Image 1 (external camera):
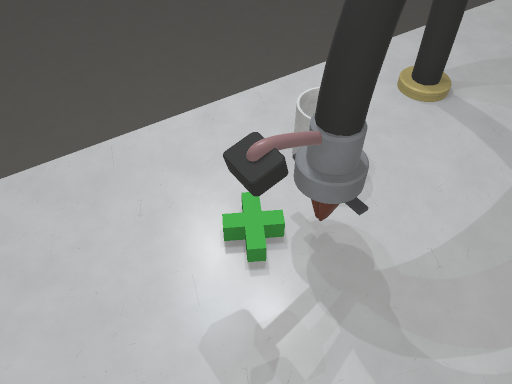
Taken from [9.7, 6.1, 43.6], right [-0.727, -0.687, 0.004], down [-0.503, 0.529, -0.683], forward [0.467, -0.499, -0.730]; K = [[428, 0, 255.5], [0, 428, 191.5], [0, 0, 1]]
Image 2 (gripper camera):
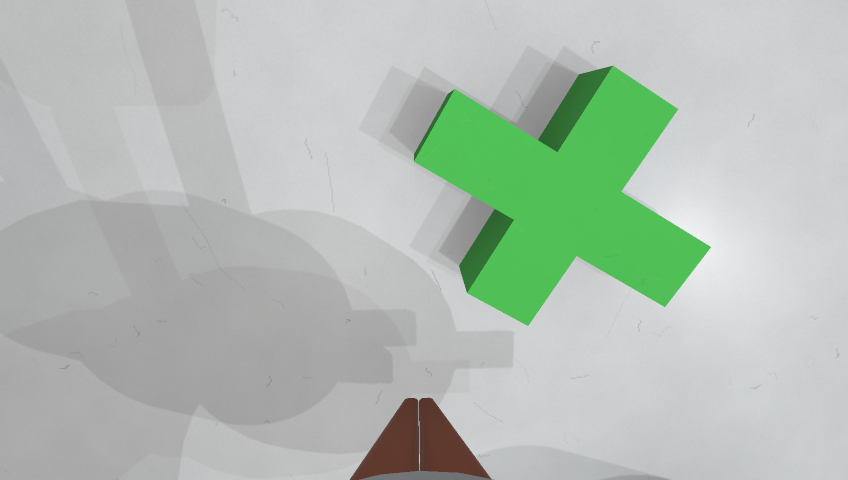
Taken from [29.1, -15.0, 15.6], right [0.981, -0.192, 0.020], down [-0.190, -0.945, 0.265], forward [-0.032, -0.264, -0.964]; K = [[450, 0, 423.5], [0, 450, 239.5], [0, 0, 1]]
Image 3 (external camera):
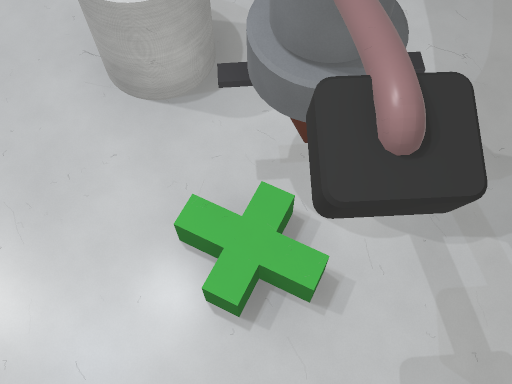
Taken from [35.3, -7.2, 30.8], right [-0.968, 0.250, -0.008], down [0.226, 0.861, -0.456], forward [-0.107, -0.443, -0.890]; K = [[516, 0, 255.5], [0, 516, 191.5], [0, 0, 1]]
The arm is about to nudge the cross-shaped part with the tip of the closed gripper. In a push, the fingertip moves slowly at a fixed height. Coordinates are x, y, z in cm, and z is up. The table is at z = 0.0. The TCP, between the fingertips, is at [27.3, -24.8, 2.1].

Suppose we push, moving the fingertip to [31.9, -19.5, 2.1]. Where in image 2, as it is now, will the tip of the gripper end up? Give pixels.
[530, 246]

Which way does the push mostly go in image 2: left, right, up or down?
up

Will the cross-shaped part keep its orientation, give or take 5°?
Yes.

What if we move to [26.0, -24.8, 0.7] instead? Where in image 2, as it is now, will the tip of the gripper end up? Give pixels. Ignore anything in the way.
[386, 395]

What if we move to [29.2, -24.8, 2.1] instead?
[473, 403]
